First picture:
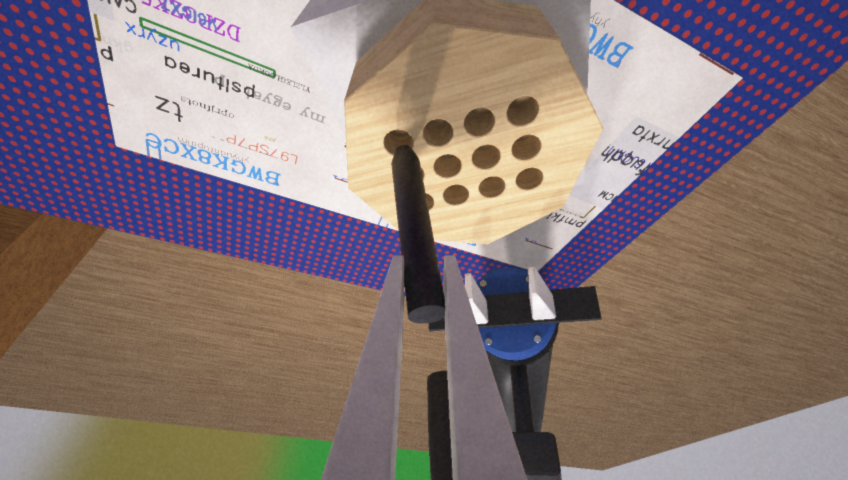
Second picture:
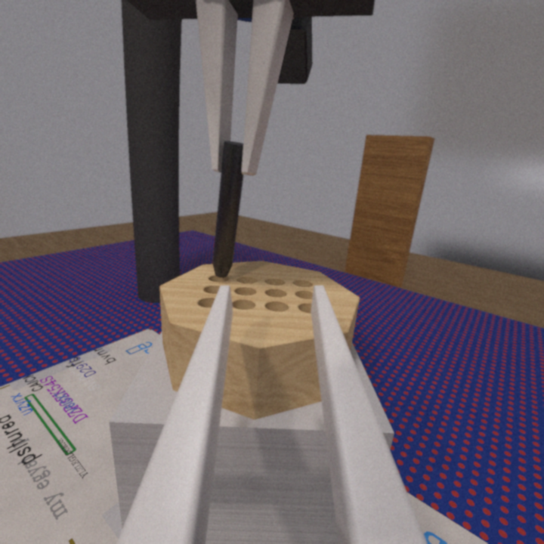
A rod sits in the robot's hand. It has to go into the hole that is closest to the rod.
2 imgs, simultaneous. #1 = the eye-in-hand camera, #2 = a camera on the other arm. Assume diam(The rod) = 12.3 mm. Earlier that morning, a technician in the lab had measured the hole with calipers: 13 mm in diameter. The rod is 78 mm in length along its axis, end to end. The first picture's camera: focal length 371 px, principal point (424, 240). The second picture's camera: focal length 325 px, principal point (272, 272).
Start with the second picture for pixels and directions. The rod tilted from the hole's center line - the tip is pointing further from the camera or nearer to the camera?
Further
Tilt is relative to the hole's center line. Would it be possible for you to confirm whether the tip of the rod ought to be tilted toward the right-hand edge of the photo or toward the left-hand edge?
It ought to be tilted toward the right-hand edge.
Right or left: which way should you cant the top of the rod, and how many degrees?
Left, 4 degrees
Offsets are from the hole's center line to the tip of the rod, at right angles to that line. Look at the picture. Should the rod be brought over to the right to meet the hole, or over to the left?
left
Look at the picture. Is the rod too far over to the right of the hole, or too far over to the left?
right
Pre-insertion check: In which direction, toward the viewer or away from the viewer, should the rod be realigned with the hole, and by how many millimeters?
Away from the viewer, 3 mm
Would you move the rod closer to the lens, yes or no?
No
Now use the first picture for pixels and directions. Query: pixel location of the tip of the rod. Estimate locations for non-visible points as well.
(403, 152)
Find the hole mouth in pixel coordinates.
(398, 143)
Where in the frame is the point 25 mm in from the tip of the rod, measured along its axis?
(409, 193)
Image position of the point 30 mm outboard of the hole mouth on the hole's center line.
(394, 186)
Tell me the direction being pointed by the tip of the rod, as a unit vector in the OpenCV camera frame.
[-0.13, -0.79, 0.60]
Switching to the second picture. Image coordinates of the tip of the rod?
(221, 274)
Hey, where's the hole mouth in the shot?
(218, 278)
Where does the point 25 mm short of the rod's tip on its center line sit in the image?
(225, 237)
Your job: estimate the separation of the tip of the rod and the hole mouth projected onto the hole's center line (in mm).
3
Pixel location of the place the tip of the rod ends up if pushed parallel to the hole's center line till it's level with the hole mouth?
(221, 279)
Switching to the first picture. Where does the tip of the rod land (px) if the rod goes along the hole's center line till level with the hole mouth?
(404, 147)
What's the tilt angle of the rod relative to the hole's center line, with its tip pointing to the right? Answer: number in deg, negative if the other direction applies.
-8
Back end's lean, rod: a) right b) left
a
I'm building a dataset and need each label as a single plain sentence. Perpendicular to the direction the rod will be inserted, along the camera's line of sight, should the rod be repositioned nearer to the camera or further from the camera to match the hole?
It should be repositioned nearer to the camera.
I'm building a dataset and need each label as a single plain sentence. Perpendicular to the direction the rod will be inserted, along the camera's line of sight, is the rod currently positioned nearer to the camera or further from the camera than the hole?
It is positioned further from the camera.
